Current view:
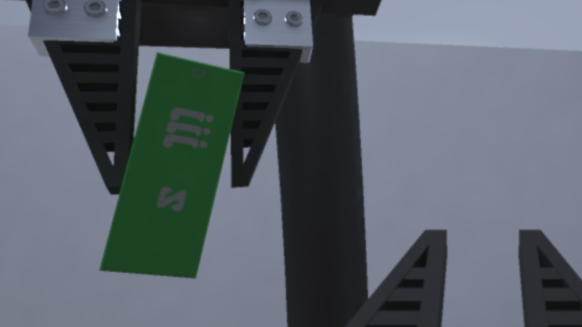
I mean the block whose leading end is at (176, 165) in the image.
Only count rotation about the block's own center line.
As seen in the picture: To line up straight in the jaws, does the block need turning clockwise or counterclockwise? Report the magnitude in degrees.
Counterclockwise, 13°

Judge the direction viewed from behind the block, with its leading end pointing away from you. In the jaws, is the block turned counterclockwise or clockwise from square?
Counterclockwise

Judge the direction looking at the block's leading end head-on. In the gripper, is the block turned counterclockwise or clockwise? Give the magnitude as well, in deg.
Clockwise, 13°
